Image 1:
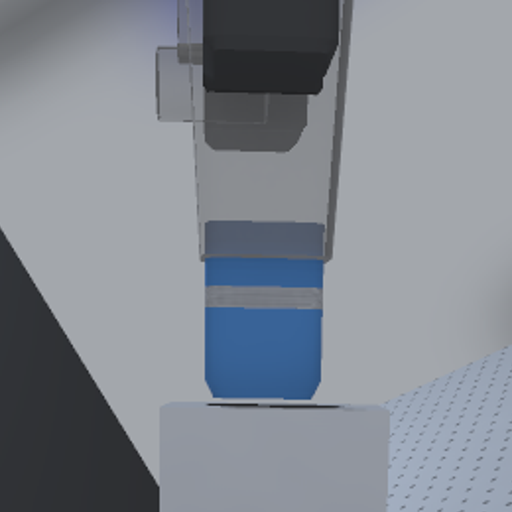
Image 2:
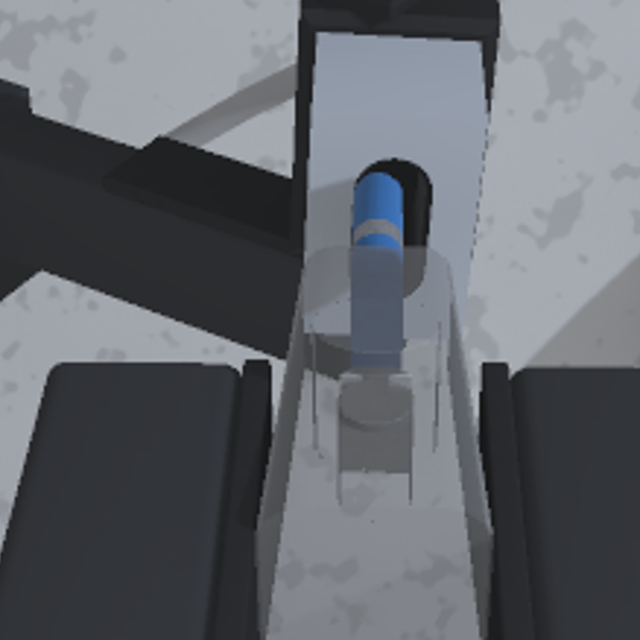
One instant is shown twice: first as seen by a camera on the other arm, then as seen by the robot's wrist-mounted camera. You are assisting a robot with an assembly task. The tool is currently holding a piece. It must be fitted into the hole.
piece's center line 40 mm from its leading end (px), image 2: (373, 604)
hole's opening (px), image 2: (390, 231)
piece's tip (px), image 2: (377, 223)
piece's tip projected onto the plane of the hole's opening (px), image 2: (377, 218)
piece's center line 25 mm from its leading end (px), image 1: (266, 99)
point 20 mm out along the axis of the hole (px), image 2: (390, 394)
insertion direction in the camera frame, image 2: [0.02, -0.61, 0.79]
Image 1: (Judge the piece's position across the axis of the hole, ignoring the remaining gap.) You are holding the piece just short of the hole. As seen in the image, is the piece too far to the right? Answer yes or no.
No
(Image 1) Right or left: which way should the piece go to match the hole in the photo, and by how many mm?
Right, 1 mm
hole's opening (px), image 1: (274, 405)
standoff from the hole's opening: 1 mm
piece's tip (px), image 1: (262, 398)
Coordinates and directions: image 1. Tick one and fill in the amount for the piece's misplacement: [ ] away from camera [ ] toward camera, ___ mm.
Toward camera, 1 mm
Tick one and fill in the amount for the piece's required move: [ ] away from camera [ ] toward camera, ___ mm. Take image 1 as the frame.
Away from camera, 1 mm
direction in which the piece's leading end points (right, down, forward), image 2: [0.02, -0.61, 0.79]
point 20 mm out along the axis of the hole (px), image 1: (278, 171)
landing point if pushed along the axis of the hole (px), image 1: (262, 406)
